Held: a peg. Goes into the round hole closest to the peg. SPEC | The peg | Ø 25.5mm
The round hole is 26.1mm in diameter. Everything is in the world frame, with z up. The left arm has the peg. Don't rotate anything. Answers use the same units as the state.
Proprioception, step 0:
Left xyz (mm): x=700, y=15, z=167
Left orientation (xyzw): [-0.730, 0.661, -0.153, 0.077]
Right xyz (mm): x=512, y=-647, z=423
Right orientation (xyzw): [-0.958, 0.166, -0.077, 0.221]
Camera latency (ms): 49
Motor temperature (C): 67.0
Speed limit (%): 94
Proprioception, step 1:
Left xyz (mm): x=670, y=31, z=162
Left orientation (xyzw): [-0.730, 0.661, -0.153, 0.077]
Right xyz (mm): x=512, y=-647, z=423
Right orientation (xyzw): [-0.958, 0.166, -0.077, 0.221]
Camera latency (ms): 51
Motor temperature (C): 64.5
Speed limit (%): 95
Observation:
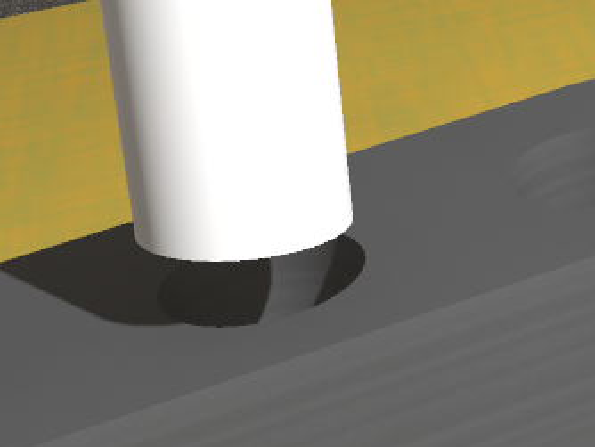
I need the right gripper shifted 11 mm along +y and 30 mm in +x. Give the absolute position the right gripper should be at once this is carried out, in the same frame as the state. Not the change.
x=542, y=-636, z=423
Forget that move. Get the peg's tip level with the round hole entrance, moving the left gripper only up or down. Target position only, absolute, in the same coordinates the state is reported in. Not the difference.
x=670, y=31, z=152
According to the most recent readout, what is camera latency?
51 ms
